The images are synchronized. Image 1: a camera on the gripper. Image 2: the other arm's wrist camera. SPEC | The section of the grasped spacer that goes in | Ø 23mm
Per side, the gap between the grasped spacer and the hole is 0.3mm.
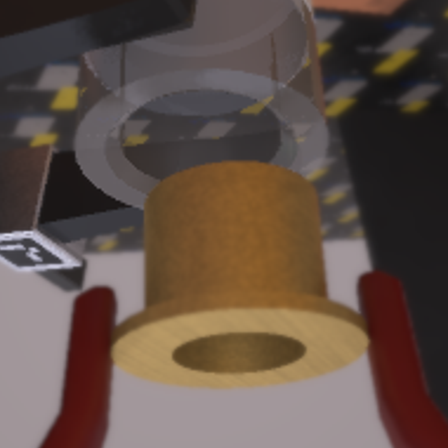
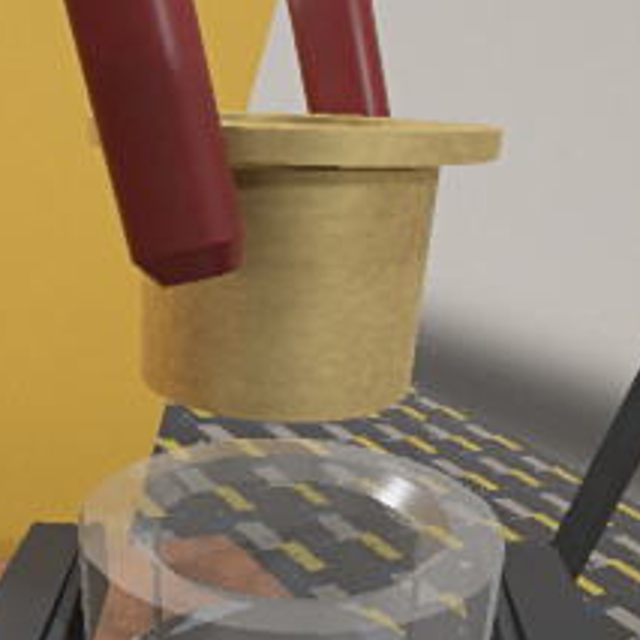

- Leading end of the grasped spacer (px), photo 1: x=230, y=207
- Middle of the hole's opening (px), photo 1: x=201, y=153
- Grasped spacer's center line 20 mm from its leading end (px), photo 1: x=238, y=352
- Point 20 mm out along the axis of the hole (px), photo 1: x=206, y=279
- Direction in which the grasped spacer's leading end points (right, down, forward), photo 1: [-0.03, -0.91, 0.42]
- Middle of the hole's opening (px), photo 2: x=286, y=513
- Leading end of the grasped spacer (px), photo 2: x=273, y=374
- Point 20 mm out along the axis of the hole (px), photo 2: x=296, y=281
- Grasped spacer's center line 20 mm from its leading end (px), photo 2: x=291, y=123
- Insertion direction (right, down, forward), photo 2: [0.00, 0.91, 0.41]
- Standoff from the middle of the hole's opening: 11 mm
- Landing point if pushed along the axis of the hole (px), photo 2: x=269, y=490
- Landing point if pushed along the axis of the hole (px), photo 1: x=226, y=138
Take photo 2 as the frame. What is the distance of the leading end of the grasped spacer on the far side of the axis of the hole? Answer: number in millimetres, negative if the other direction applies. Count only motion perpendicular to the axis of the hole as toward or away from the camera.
+5
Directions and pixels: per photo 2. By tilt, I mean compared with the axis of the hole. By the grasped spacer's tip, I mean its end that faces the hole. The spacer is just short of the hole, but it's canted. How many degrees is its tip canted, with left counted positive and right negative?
+2°
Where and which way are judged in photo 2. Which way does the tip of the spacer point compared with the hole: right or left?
Left
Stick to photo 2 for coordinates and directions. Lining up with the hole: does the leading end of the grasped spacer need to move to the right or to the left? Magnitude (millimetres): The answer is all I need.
Right, 2 mm
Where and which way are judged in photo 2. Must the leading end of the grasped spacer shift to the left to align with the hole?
No
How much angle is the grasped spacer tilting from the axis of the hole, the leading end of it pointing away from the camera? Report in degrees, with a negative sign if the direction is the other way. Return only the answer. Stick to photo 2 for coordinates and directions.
+1
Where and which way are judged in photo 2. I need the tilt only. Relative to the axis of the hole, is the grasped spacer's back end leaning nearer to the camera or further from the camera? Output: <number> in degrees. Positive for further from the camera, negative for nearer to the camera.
-1
